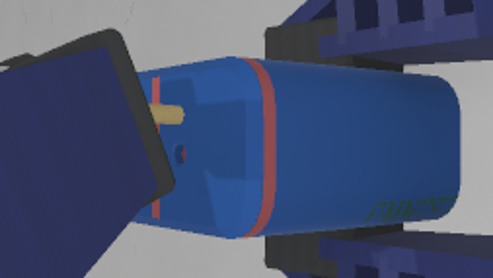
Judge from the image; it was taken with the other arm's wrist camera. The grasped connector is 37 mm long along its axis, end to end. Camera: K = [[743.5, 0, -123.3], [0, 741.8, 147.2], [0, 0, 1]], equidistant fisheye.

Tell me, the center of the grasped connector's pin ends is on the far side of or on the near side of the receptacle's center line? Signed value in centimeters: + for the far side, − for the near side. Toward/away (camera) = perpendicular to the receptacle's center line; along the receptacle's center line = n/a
-0.78
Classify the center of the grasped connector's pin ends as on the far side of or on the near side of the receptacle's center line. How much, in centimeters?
Near side, 0.78 cm
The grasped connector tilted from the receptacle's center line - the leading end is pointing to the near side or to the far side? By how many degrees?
Far side, 1.7°
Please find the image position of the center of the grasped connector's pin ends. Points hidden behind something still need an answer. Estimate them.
(164,116)
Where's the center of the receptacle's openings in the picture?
(166,154)
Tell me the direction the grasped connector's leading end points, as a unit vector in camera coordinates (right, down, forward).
[0.97, 0.04, 0.24]
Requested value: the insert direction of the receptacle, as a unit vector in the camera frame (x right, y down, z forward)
[0.98, 0.00, 0.20]
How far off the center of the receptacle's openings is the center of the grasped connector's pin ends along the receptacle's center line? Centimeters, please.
0.56 cm
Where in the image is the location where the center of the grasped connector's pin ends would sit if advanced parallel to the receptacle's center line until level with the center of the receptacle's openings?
(204,117)
